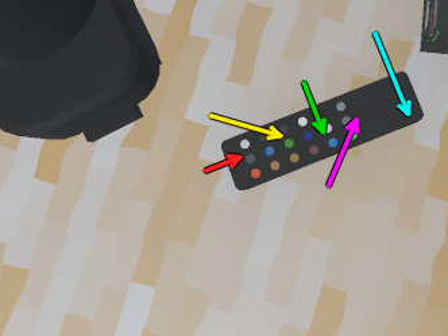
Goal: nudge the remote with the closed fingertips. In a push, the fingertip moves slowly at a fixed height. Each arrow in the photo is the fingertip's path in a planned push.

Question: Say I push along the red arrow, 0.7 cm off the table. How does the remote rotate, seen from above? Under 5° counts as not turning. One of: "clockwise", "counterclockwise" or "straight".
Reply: straight
